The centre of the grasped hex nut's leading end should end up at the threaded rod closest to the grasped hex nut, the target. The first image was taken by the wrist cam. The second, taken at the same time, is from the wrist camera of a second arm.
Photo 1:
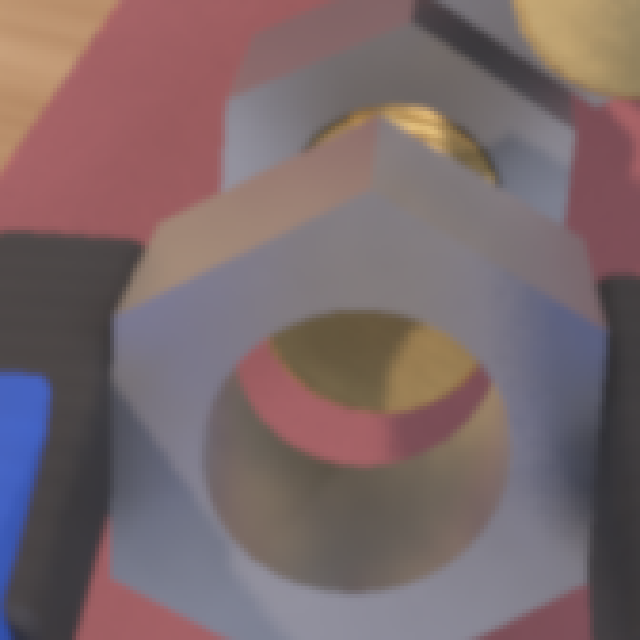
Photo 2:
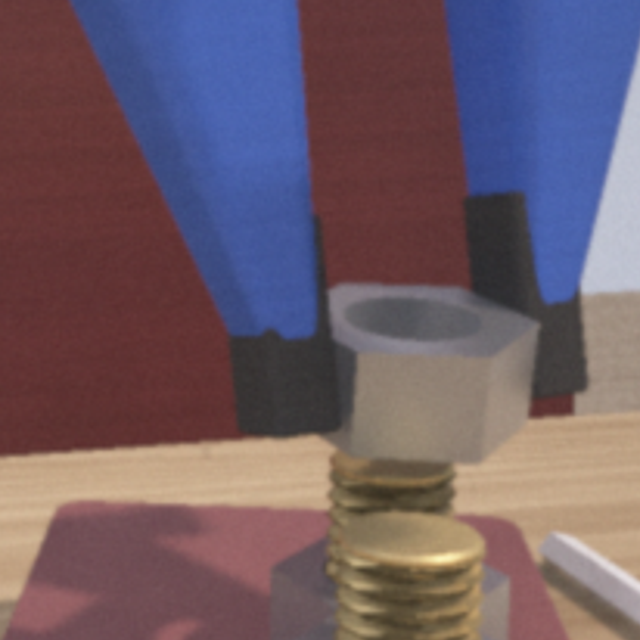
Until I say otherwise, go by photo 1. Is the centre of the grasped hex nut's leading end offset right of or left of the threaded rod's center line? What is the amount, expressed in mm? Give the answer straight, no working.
0.5 mm left
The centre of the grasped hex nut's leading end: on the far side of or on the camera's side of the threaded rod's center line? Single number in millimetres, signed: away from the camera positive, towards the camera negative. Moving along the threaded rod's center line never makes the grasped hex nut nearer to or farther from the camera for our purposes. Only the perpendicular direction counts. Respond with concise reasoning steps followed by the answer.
Photo 1: leading end at [368, 343], threaded rod at [379, 316]
Photo 2: leading end at [402, 419], threaded rod at [391, 458]
Let g be the gap along the axis, d the offset away from photo 1's camera, and s the offset to the right in photo 1
s ≈ -0.5 mm
In photo 1 it looks 1.7 mm out along the axis: 0.52 g + 0.85 d = 1.7
In photo 2 it looks 4.9 mm out along the axis: 0.96 g + 0.25 d - 0.15 s = 4.9
Solving: g = 5.4 mm, d = -1.3 mm
Answer: -1.3
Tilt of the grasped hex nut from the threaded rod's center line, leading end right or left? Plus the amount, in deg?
1° left
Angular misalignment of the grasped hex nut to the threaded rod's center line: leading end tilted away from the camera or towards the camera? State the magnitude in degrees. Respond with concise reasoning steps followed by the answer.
Leading end at [368, 343]
10 mm back along its center line: [361, 421]
If it were straight, that would be at [354, 441]
The difference has a component of 19.9 px towards the camera
At about 15.4 px/mm, that's 19.9 / 15.4 = 1.3 mm
Its tail end leans asin(1.3 / 10) = 7° that way, so its leading end points away from the camera
Answer: 7° away
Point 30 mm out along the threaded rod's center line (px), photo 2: [398, 225]
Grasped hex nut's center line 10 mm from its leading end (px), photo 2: [409, 345]
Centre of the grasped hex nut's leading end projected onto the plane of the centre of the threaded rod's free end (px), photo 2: [401, 461]
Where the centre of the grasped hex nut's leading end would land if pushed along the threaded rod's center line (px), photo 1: [375, 297]
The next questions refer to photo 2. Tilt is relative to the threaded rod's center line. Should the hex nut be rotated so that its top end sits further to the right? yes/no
no
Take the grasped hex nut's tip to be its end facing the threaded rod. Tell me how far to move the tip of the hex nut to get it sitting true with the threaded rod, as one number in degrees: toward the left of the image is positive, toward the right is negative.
-3°
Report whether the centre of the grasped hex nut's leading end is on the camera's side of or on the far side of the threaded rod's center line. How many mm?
0.9 mm to the camera's side
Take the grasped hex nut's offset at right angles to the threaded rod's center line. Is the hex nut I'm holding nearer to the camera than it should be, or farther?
It's nearer than it should be.
